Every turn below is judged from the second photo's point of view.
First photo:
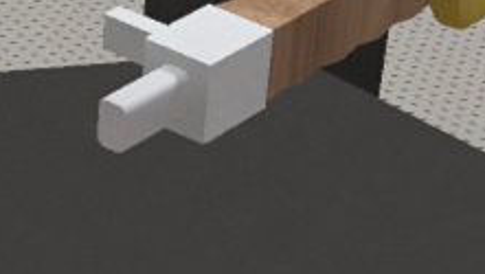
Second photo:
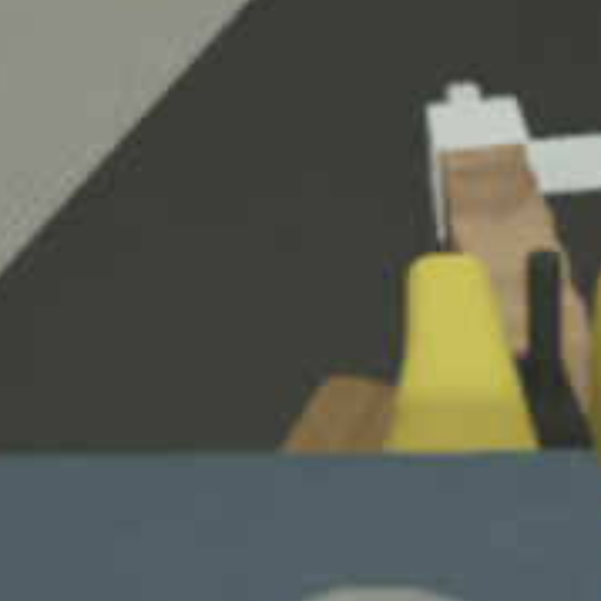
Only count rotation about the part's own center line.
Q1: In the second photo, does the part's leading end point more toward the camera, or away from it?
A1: away
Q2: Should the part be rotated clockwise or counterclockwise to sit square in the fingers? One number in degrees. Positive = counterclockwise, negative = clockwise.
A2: -5
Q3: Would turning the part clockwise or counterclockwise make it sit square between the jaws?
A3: clockwise
